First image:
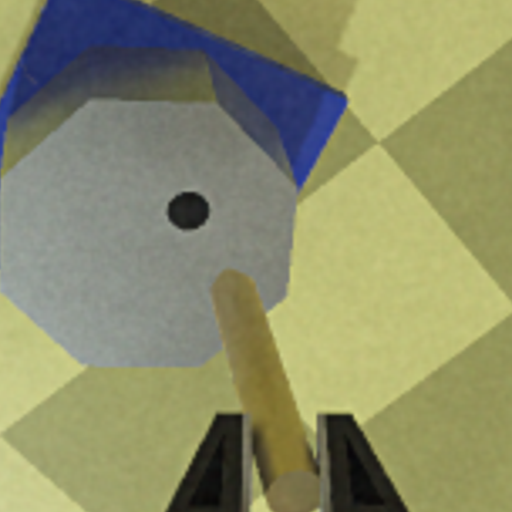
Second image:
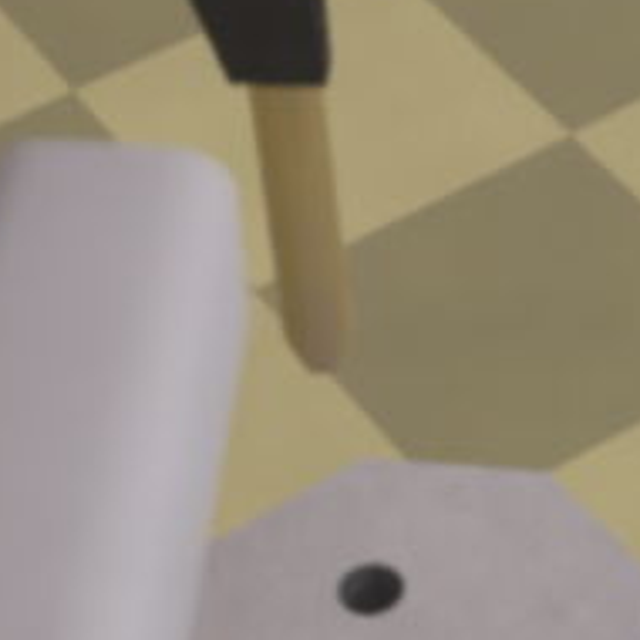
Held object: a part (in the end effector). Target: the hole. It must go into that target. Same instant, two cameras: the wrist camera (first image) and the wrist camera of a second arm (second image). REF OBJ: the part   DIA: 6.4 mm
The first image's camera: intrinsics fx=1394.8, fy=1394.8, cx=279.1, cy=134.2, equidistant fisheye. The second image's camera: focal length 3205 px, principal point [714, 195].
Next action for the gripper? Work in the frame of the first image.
Swing the part's rear end 2 deg to the left, pivoting on its tip. Shift the part 3.9 mm to the left and 1.6 mm away from the viewer. Then guide it straight in.
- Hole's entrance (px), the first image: [188, 211]
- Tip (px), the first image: [229, 279]
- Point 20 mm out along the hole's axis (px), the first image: [198, 270]
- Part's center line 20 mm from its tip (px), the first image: [252, 354]
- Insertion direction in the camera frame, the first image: [-0.13, -0.37, 0.92]
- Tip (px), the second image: [322, 360]
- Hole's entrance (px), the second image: [371, 589]
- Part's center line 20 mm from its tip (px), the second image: [299, 192]
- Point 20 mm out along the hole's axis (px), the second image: [349, 447]
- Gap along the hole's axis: 27.5 mm
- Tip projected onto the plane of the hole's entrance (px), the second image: [352, 560]
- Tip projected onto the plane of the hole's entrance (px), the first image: [211, 196]

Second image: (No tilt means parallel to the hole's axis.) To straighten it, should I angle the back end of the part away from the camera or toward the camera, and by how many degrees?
Toward the camera, 2 degrees

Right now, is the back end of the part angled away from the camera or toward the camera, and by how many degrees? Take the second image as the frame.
Away from the camera, 2 degrees
